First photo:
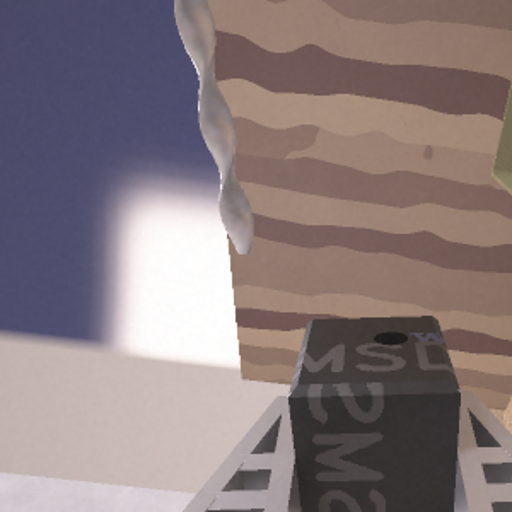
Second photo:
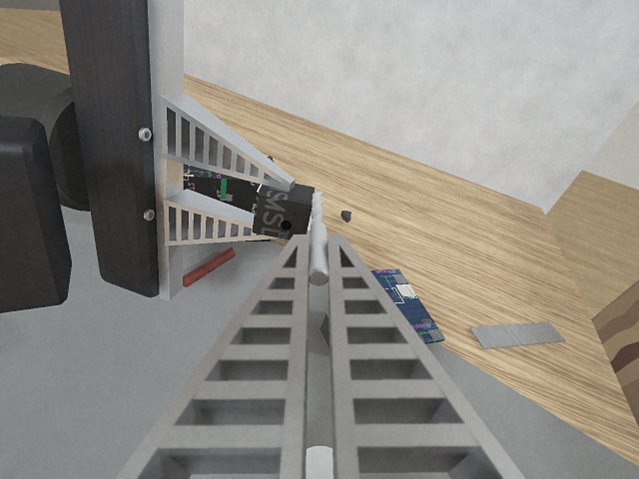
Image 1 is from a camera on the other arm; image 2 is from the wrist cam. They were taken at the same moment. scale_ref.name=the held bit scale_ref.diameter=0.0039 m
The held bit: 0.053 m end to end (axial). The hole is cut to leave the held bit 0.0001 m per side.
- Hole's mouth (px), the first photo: (391, 338)
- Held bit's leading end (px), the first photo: (244, 251)
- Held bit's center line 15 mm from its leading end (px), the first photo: (216, 119)
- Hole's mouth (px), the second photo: (286, 225)
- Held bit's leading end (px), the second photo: (318, 194)
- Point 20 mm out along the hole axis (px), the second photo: (279, 252)
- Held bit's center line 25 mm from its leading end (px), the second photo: (318, 221)
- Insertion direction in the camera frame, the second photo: [0.02, -0.48, 0.87]
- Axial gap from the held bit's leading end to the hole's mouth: 0.0088 m
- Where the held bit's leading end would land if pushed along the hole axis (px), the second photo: (318, 185)
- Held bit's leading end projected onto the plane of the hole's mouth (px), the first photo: (253, 317)
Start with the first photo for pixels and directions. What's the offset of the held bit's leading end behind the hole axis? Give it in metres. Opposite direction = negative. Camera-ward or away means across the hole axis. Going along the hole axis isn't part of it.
0.0108
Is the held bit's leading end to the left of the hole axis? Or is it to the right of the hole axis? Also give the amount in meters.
0.0174 m left
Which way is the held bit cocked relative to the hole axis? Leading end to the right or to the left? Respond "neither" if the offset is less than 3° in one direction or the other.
Right
